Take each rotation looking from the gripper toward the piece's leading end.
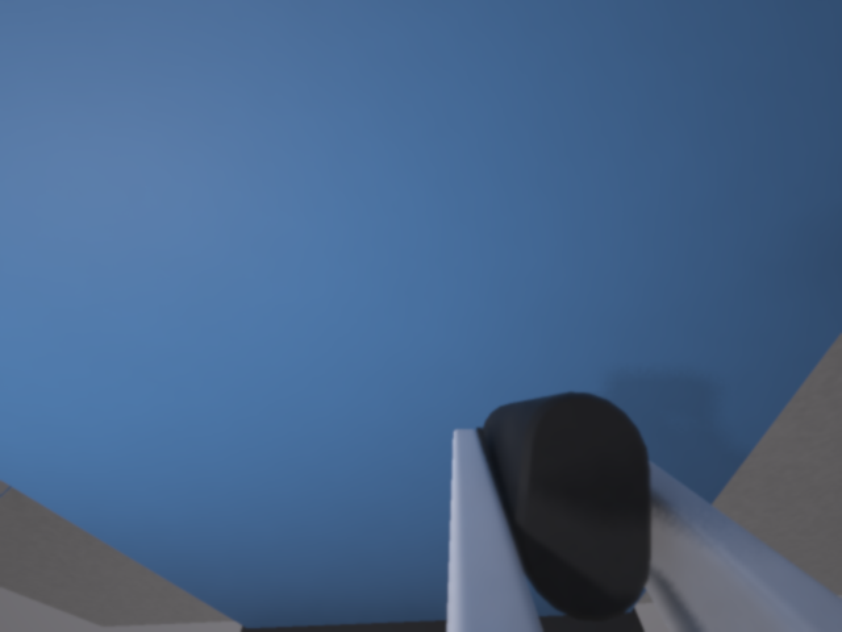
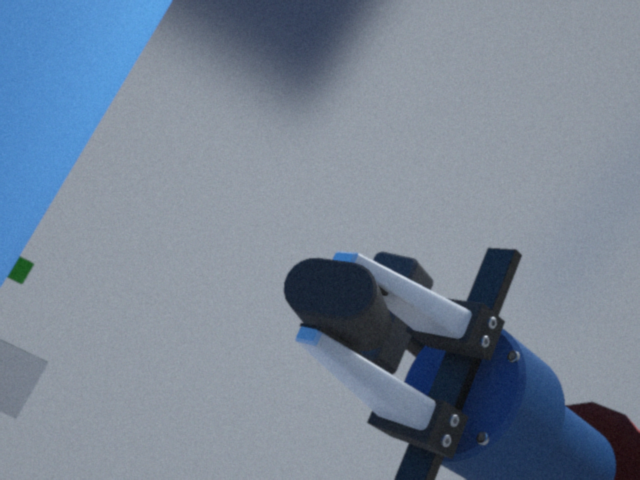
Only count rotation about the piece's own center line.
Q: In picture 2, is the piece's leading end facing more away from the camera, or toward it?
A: Toward

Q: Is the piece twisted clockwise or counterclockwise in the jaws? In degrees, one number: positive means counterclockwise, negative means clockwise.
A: -12.1
